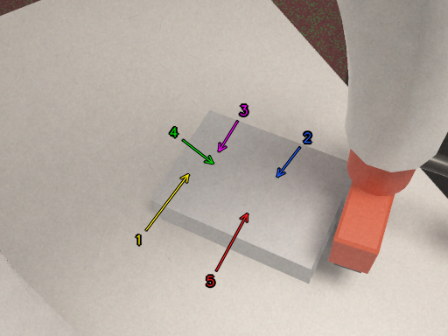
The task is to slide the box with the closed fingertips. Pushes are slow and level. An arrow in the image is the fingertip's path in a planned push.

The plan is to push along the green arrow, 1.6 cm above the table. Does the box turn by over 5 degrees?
No
